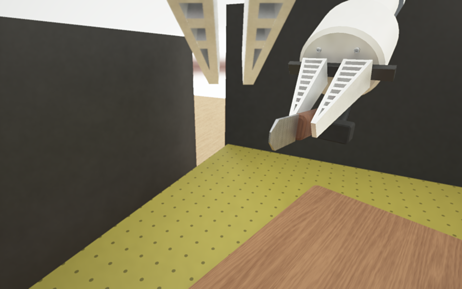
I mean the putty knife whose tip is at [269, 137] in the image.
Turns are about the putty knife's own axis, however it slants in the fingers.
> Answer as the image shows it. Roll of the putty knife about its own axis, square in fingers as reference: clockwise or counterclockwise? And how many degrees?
0°
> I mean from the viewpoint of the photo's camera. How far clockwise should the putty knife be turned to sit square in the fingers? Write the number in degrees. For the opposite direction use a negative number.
0
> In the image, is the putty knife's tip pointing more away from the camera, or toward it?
Toward
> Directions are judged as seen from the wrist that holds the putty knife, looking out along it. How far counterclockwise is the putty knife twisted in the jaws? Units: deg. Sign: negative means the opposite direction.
0
